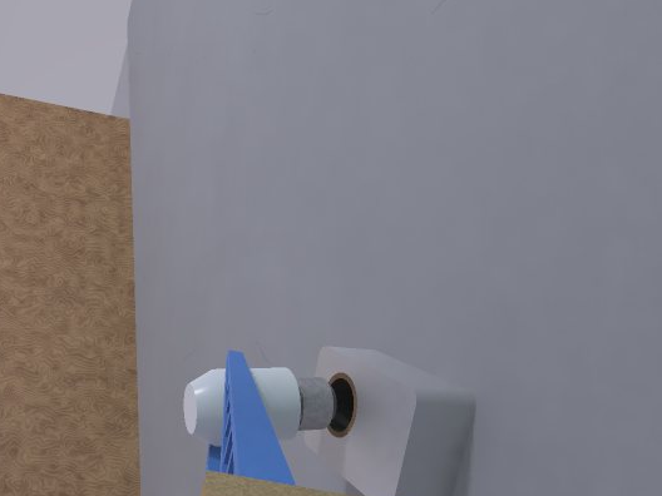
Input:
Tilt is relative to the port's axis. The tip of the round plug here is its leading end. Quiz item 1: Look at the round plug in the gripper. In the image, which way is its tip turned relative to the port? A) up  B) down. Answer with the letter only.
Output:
A
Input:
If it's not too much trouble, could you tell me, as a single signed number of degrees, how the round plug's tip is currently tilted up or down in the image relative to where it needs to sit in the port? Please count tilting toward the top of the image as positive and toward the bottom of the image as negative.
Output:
+5°
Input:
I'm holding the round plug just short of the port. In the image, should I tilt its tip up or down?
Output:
Down
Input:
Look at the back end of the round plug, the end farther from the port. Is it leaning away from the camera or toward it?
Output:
Away
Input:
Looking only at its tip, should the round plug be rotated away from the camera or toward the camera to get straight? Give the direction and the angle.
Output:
Away from the camera, 2°
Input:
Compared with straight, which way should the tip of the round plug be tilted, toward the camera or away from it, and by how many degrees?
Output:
Away from the camera, 2°
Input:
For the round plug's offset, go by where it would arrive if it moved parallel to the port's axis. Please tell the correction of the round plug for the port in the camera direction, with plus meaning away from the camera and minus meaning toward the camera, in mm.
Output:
-1.5 mm
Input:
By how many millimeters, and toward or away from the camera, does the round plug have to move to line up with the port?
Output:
1.5 mm toward the camera.
